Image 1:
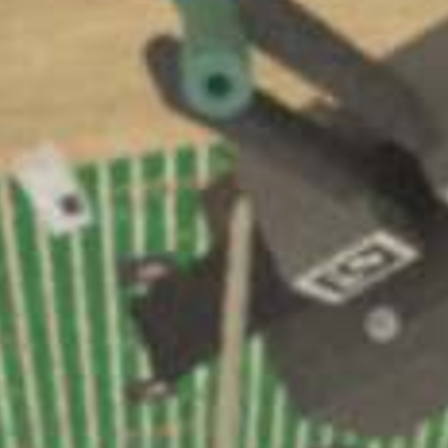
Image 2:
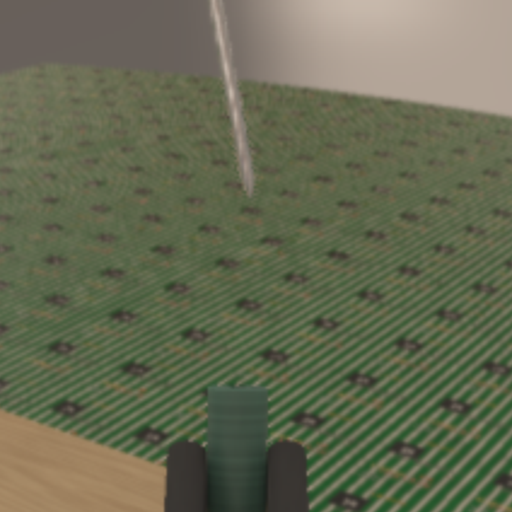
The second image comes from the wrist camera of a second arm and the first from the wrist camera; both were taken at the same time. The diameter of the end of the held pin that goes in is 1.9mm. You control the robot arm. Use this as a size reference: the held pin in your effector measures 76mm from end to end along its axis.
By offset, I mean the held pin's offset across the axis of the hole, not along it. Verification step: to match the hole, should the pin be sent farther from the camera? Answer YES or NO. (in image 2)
YES

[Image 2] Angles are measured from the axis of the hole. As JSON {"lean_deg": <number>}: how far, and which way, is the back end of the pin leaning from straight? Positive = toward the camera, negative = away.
{"lean_deg": 7}

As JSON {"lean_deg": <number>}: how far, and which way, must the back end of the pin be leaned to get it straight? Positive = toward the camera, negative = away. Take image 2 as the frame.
{"lean_deg": -7}

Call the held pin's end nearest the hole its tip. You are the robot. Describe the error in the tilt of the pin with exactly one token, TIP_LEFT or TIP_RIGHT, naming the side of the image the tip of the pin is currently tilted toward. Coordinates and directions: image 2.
TIP_RIGHT

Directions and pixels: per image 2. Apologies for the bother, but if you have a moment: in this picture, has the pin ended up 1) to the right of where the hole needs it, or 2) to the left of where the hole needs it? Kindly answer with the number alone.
1
